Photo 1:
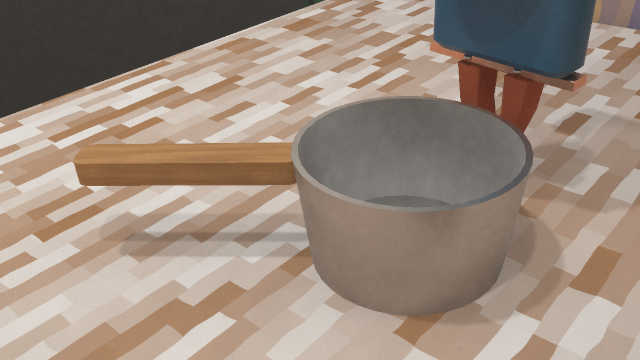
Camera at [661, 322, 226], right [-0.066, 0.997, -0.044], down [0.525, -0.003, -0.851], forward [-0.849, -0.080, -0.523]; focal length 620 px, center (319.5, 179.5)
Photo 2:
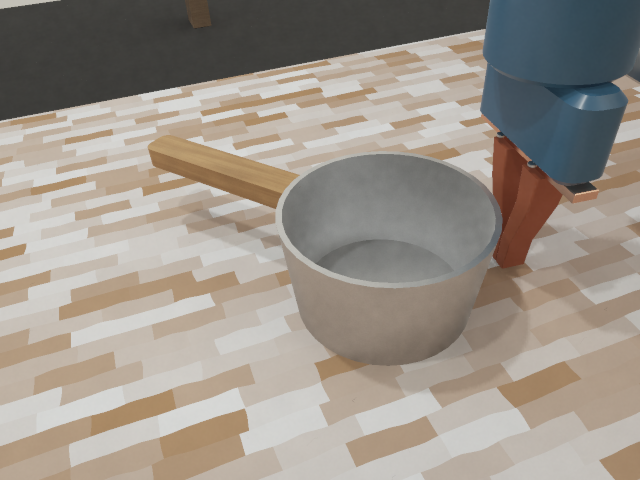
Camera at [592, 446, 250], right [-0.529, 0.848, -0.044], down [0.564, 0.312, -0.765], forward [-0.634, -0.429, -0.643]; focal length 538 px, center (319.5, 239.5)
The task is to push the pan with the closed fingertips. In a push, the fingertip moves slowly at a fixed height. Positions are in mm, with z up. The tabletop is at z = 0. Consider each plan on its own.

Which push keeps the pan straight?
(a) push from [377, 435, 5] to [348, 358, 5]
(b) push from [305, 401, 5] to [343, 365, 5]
(b)
